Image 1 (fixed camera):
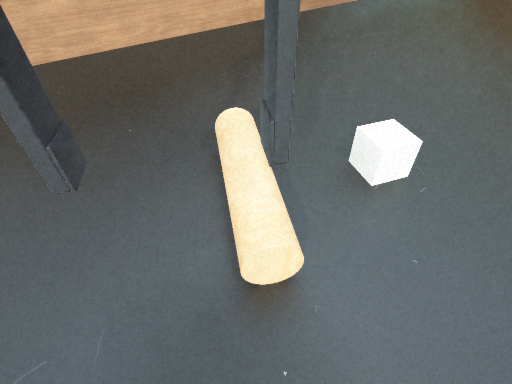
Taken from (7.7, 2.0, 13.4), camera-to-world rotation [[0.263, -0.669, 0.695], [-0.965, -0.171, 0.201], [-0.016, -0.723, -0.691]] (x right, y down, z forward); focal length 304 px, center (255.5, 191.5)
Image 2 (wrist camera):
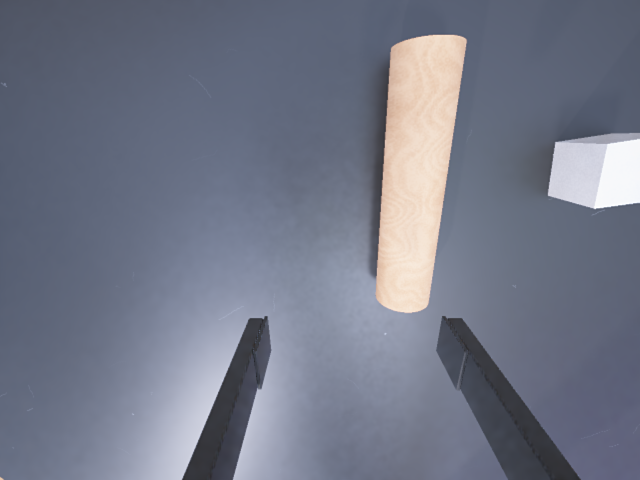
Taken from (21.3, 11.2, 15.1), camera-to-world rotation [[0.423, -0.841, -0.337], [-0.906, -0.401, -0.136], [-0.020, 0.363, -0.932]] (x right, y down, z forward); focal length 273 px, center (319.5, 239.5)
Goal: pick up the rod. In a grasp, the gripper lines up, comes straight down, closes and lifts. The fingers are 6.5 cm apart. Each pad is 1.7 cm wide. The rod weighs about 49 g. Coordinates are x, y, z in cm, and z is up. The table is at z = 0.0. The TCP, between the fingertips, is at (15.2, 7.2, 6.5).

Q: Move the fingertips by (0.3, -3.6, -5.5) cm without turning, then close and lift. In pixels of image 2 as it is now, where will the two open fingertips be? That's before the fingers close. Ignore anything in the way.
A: (346, 288) and (457, 287)

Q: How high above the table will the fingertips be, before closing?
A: 1.0 cm

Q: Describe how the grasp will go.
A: It's held firmly, and lifts cleanly.
